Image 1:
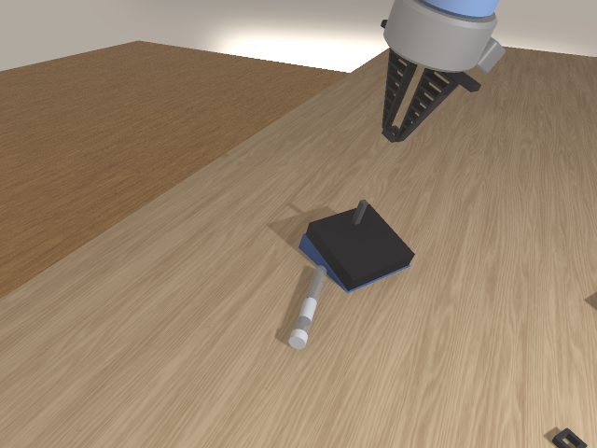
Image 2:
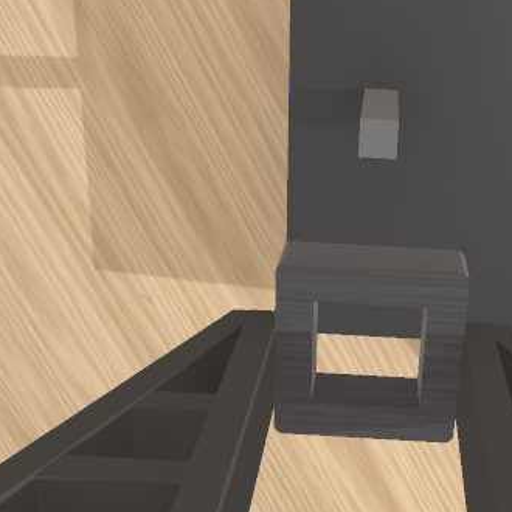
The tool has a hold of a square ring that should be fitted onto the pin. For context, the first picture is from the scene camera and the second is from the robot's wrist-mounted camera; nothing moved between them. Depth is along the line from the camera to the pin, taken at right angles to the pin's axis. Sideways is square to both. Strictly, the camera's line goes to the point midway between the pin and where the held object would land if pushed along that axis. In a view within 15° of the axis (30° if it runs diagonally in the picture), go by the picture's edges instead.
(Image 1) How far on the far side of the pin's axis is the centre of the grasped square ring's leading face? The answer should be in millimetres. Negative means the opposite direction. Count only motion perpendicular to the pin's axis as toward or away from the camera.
+0.5
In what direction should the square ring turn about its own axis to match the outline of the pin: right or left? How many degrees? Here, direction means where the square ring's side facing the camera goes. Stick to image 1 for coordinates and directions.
0°
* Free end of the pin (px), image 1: (364, 201)
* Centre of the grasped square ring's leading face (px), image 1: (392, 136)
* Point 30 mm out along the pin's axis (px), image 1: (372, 181)
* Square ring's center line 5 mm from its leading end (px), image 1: (394, 132)
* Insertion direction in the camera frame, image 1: [-0.19, 0.68, 0.71]
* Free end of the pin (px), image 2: (378, 138)
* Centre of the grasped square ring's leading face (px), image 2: (369, 328)
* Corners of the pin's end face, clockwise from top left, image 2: (360, 118), (398, 120), (396, 159), (358, 157)
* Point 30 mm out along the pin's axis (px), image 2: (375, 180)
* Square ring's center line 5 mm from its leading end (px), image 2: (368, 350)
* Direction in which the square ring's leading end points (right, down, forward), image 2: [0.03, -0.43, 0.90]
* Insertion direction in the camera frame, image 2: [0.03, -0.43, 0.90]
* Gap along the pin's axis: 89.6 mm
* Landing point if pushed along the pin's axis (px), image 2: (380, 134)
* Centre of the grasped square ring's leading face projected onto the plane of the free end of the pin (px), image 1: (364, 201)
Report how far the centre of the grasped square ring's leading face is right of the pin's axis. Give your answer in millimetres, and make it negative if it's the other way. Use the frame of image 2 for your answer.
+0.3
